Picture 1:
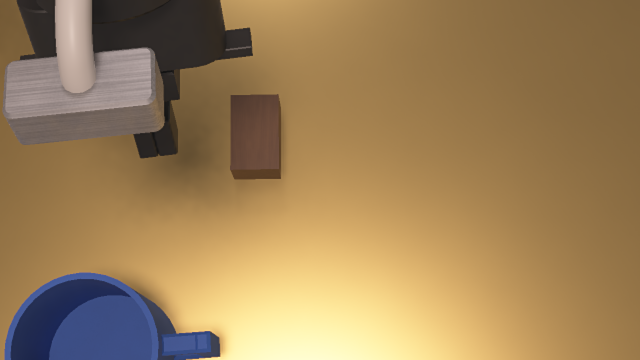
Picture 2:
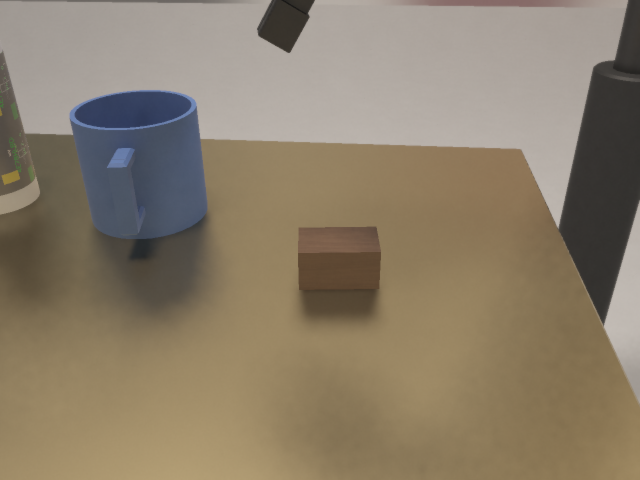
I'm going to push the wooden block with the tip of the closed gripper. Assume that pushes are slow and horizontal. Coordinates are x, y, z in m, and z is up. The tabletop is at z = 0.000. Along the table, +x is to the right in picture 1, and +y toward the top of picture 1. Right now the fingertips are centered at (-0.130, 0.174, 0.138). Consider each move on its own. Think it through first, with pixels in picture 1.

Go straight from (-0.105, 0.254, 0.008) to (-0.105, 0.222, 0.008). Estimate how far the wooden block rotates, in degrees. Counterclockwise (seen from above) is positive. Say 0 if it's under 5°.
Center of mass: (256, 137)
Path: (233, 79) to (233, 125)
Looking along the push, its line passes 0.015 m right of the center of mass.
Pushing on the right turns it counterclockwise.
Answer: 18

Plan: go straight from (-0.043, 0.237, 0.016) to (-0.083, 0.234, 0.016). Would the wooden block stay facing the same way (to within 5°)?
Center of mass: (256, 137)
Path: (325, 100) to (265, 103)
Looking along the push, its line passes 0.022 m right of the center of mass.
Pushing on the right turns it counterclockwise.
Answer: No.

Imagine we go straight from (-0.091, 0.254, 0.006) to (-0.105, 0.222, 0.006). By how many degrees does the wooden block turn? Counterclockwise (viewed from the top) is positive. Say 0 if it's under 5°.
Center of mass: (256, 137)
Path: (254, 81) to (233, 126)
Looking along the push, its line passes 0.018 m right of the center of mass.
Pushing on the right turns it counterclockwise.
Answer: 22

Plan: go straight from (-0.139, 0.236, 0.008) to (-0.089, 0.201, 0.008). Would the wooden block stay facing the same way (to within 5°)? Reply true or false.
Center of mass: (256, 137)
Path: (182, 105) to (256, 155)
Looking along the push, its line passes 0.009 m right of the center of mass.
Pushing on the right turns it counterclockwise.
Answer: false

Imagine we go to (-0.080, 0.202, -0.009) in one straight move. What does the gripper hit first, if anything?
Path of the gripper's tip: (159, 143) to (271, 161)
Height above the table: 0.138 m to -0.009 m
After 0.114 m, a finger hits the wooden block at (231, 148).
Answer: The wooden block
